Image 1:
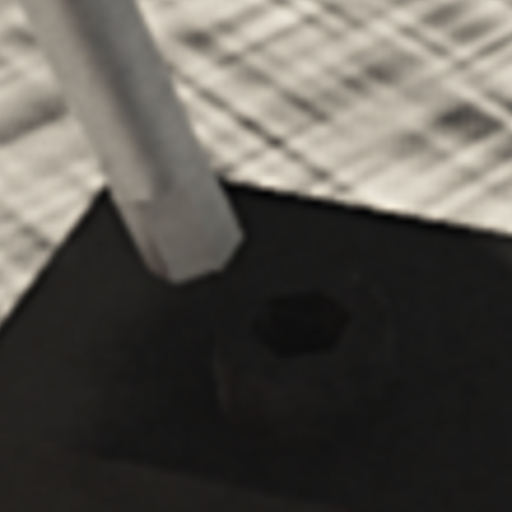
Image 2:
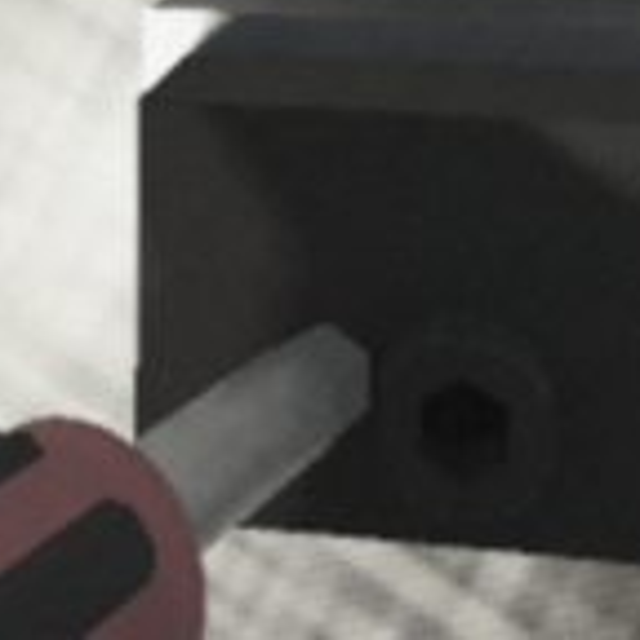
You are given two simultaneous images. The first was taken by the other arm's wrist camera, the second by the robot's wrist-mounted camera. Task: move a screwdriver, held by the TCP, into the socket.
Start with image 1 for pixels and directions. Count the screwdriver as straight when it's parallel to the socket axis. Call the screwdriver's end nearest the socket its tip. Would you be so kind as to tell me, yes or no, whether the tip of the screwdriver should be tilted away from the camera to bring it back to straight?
Yes
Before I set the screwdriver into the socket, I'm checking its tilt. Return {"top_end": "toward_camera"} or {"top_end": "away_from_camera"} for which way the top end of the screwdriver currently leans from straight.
{"top_end": "away_from_camera"}
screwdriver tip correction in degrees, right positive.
-13.2
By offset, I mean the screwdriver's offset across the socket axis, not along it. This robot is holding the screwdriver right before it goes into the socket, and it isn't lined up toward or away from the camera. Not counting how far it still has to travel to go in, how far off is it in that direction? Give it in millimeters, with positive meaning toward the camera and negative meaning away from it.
-10.3 mm
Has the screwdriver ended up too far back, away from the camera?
Yes
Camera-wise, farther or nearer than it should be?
Farther
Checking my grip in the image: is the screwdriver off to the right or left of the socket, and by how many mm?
Left, 8.5 mm
